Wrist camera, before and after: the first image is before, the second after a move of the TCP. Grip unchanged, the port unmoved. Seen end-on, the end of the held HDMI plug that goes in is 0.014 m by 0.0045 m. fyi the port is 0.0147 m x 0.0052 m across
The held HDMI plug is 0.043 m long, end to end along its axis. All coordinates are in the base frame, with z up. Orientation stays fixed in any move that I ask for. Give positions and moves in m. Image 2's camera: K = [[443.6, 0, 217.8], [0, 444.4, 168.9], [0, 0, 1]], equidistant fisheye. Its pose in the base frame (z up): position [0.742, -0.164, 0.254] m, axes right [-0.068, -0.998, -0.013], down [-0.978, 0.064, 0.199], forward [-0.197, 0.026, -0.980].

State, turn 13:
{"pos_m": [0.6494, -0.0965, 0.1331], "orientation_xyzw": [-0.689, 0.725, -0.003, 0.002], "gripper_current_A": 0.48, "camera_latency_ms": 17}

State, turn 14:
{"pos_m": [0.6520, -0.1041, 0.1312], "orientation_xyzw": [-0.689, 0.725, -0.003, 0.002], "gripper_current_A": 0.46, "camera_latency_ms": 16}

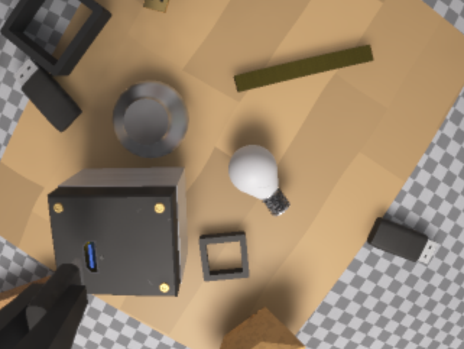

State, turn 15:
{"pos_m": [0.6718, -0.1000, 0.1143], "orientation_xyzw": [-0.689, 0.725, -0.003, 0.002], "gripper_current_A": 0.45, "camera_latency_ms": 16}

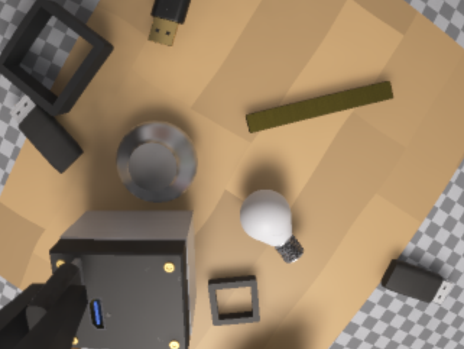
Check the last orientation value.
[-0.689, 0.725, -0.003, 0.002]
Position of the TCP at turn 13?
[0.6494, -0.0965, 0.1331]
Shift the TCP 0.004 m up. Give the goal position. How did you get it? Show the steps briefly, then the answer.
Now at [0.6718, -0.1000, 0.1143]
Move by [0.0000, 0.0000, 0.0040]
x: 0.6718 + 0.0000 = 0.6718
y: -0.1000 + 0.0000 = -0.1000
z: 0.1143 + 0.0040 = 0.1183
Final answer: [0.6718, -0.1000, 0.1183]
